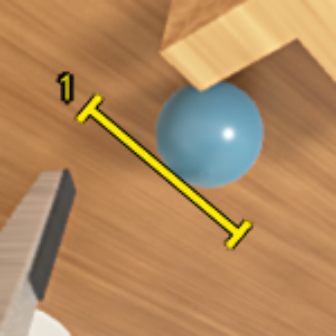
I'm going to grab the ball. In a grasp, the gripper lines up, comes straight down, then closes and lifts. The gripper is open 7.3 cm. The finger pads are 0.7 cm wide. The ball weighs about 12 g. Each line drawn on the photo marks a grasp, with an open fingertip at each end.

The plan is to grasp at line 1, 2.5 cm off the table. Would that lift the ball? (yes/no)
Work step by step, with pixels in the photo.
Open fingertips: (89, 108) and (238, 234)
Way in: clear.
The fingers overlap it by 0.3 cm from their tips.
They only catch its edge, so the first finger pushes it aside.
Answer: no
